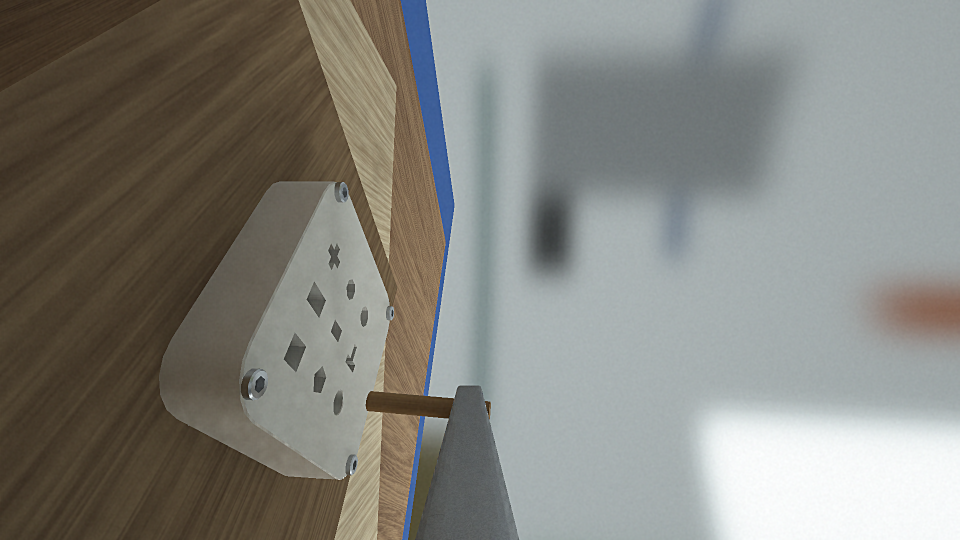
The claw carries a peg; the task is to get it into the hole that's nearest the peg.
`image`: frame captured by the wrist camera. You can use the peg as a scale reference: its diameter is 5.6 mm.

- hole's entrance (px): (338, 402)
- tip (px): (369, 401)
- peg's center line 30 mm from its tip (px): (470, 410)
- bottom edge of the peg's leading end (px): (368, 411)
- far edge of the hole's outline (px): (343, 402)
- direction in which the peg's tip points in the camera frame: [-0.99, -0.04, 0.13]
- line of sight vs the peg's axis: 68.7 degrees
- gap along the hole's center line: 10 mm
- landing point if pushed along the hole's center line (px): (337, 399)
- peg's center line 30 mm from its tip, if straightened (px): (471, 406)
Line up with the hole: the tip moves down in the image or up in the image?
down
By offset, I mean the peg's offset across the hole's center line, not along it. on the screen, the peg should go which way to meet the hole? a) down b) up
a
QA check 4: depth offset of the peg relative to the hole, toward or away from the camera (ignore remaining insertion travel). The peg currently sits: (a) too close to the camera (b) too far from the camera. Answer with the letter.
a
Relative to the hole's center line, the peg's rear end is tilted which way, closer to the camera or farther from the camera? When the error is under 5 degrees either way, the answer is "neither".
neither
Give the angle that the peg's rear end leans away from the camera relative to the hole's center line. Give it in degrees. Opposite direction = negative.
-2.7
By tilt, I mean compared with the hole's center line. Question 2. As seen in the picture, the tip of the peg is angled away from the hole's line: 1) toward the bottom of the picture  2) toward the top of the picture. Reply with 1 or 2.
2
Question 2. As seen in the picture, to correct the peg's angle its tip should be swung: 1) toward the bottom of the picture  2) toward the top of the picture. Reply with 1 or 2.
1
